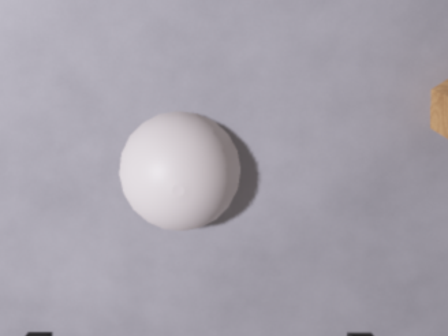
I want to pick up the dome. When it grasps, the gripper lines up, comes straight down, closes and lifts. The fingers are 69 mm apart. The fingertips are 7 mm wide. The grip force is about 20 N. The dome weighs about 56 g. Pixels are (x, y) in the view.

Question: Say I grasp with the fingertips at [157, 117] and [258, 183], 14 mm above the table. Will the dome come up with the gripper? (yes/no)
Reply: no
